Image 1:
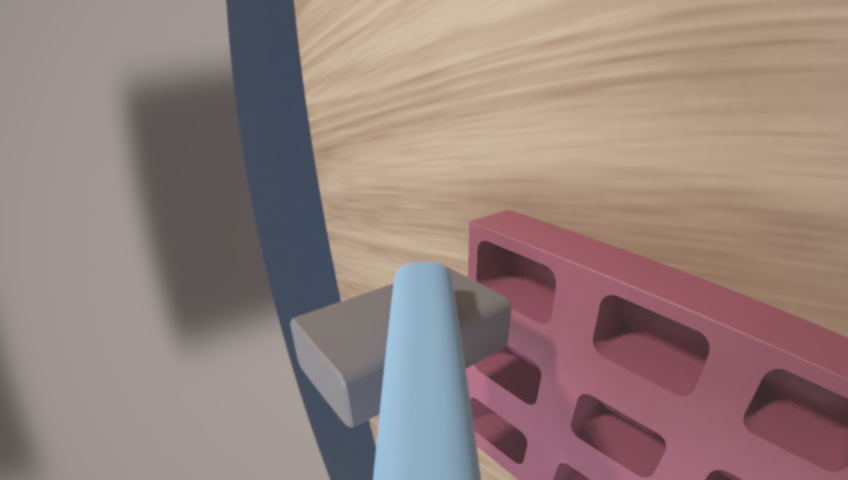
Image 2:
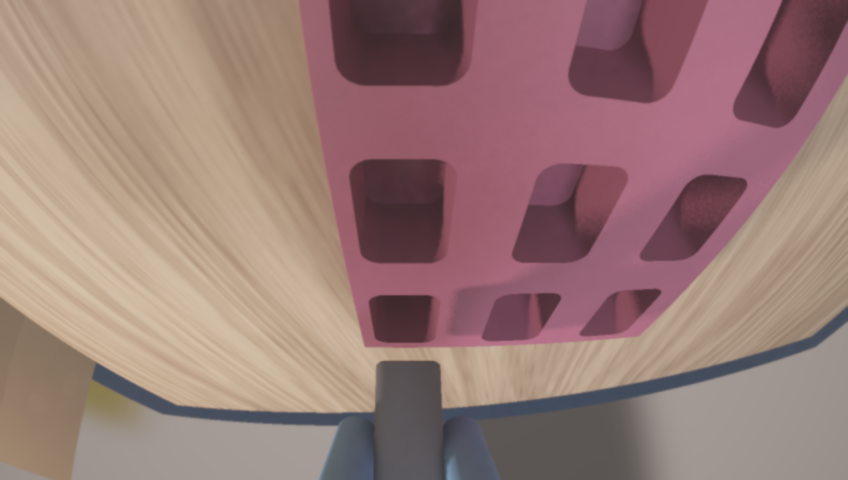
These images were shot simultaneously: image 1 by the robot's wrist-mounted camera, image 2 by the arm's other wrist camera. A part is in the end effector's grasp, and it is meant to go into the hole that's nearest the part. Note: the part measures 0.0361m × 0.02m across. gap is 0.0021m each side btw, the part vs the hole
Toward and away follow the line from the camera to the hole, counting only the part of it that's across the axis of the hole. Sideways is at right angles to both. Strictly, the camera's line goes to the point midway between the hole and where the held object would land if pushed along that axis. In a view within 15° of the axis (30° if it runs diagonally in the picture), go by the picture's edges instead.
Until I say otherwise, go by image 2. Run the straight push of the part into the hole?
Yes. It's lined up and straight, so guide it straight in.
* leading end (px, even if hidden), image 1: (473, 304)
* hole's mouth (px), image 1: (512, 281)
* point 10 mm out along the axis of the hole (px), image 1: (494, 289)
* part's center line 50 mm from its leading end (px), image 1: (349, 358)
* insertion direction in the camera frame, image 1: [0.79, -0.24, 0.56]
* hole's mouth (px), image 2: (404, 321)
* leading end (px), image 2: (408, 377)
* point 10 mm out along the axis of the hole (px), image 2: (404, 346)
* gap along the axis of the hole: 22.0 mm
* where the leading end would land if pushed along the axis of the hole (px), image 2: (408, 320)
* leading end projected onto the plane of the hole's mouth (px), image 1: (514, 284)
